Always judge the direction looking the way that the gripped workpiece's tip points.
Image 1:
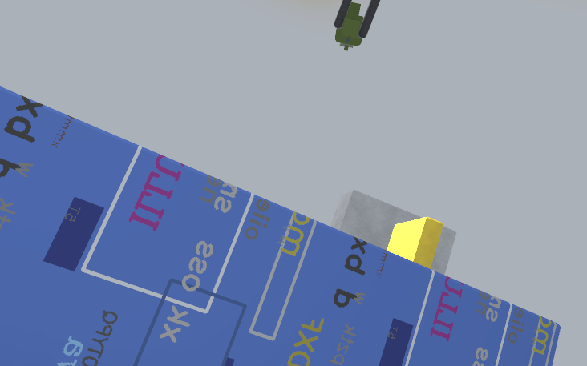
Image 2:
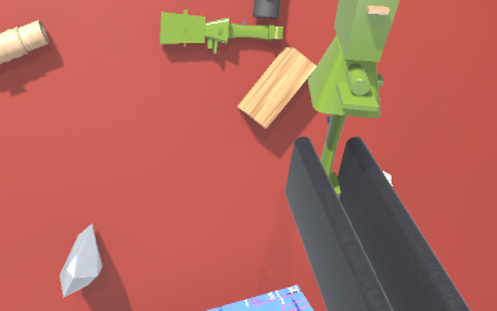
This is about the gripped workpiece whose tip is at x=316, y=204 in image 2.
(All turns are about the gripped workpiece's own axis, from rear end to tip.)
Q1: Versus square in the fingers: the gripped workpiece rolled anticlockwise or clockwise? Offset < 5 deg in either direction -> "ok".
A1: clockwise
